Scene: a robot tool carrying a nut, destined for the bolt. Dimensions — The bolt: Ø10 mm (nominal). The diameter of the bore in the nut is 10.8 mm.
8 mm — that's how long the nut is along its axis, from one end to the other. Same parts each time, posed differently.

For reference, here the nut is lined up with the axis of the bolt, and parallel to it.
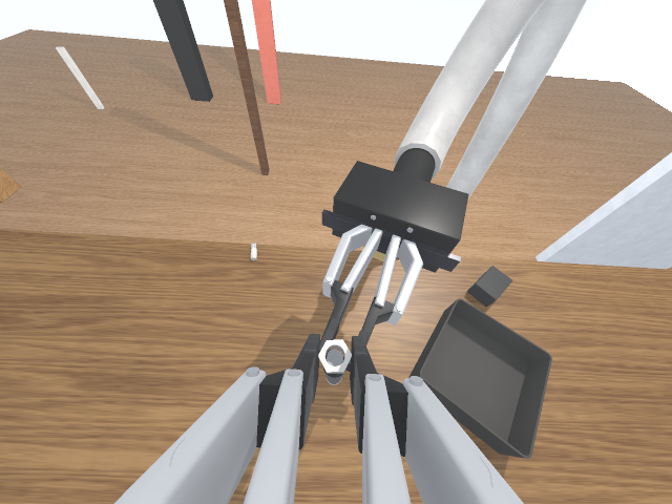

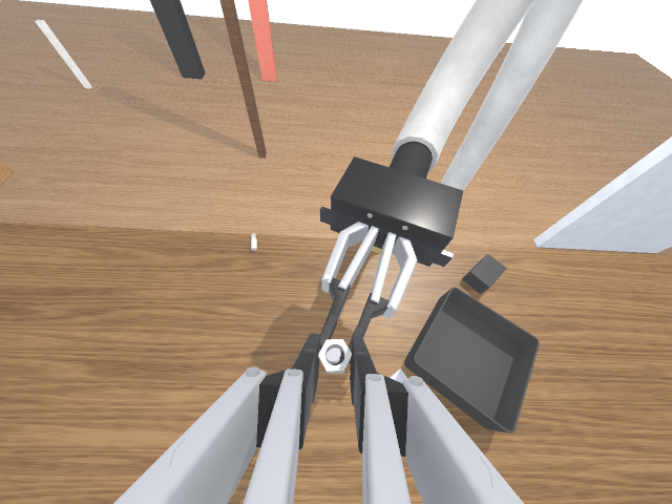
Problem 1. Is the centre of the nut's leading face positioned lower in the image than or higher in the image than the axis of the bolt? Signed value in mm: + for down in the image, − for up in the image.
3

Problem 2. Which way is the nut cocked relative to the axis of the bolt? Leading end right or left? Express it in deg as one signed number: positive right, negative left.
0.7

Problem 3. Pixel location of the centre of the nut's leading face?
(335,357)

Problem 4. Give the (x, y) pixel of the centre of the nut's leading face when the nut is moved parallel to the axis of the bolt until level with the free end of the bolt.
(335,359)

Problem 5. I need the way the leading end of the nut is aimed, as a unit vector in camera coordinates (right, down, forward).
[0.00, 0.56, 0.83]

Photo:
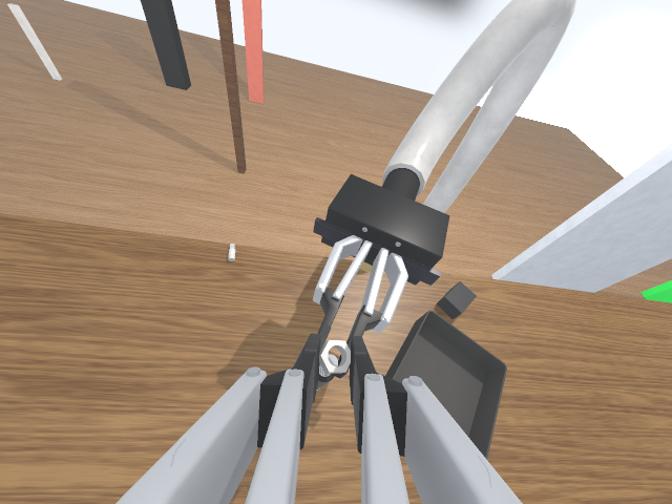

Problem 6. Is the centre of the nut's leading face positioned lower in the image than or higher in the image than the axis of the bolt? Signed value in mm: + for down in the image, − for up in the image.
-1

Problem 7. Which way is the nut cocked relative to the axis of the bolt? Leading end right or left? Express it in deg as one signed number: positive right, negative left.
-9.2

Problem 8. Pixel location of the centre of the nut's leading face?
(332,357)

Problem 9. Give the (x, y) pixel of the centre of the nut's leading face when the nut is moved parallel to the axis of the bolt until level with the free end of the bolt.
(330,360)

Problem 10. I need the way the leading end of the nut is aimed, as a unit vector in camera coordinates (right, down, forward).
[-0.31, 0.47, 0.83]
